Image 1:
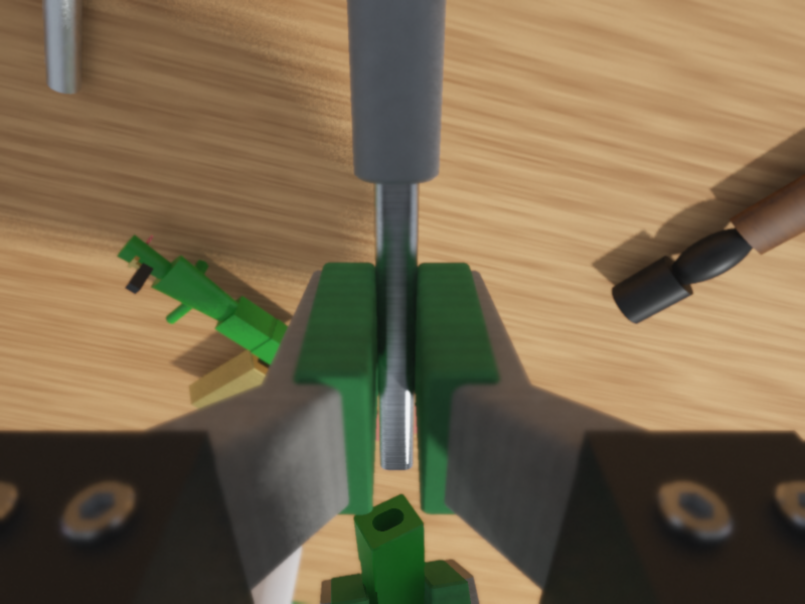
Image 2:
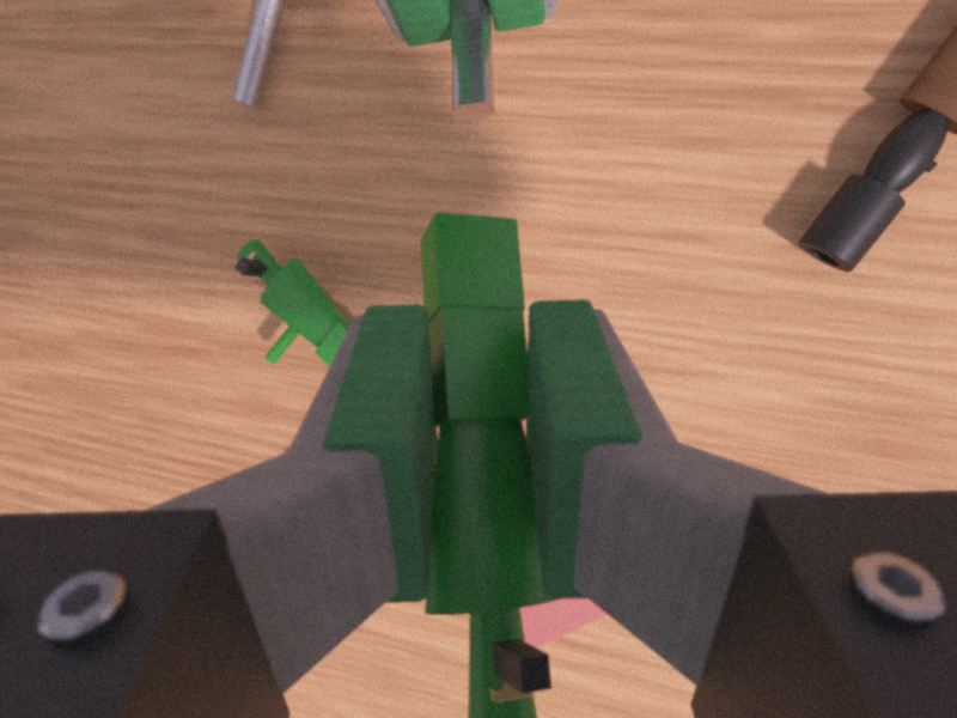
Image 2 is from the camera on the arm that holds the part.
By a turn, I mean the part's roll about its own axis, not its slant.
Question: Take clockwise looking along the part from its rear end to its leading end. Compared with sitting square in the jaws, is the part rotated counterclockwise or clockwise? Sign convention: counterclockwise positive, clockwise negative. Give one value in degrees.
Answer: -18

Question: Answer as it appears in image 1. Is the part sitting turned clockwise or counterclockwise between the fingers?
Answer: counterclockwise
